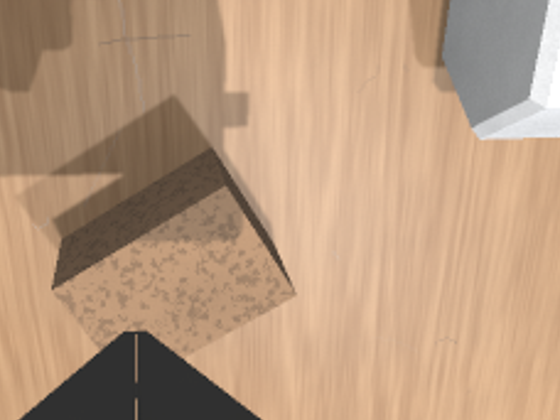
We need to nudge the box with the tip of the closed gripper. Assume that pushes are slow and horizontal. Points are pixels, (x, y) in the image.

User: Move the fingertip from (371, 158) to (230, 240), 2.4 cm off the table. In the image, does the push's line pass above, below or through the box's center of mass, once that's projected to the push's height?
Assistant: Through it

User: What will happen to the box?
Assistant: It slides along with almost no turn.
